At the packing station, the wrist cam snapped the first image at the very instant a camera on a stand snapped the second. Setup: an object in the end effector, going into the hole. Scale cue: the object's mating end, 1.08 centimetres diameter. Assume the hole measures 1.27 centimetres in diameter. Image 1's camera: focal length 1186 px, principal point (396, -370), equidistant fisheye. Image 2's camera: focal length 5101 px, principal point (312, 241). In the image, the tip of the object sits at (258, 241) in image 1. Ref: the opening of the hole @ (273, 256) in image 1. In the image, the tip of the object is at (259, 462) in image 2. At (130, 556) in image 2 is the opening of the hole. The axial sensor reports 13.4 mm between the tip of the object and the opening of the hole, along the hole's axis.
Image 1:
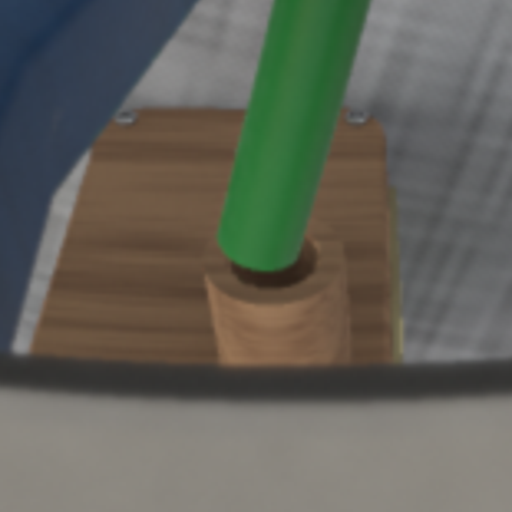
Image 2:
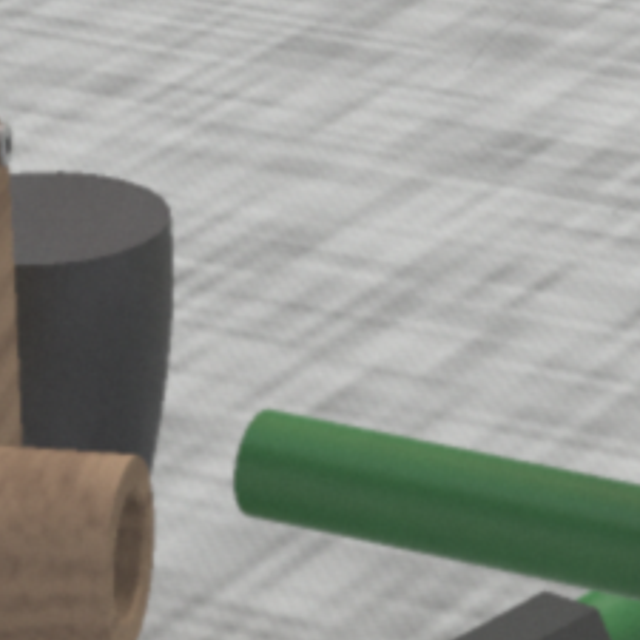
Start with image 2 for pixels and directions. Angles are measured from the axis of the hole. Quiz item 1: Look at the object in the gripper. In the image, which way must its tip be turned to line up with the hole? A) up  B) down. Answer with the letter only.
B

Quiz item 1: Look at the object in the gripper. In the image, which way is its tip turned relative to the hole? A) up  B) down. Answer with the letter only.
A

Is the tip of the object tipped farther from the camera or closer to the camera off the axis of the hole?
farther

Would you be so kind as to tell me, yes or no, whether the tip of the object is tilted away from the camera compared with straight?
Yes

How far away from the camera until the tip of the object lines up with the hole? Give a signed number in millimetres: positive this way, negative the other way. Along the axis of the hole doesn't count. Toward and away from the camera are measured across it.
4.6
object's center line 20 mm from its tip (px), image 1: (289, 125)
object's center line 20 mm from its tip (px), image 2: (442, 501)
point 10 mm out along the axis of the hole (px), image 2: (228, 563)
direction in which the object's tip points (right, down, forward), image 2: [-0.88, -0.16, 0.44]
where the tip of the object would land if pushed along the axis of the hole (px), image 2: (126, 453)
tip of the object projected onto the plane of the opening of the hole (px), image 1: (267, 310)

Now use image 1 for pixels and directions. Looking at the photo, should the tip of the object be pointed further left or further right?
It should be pointed further right.

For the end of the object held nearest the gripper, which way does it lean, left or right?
right
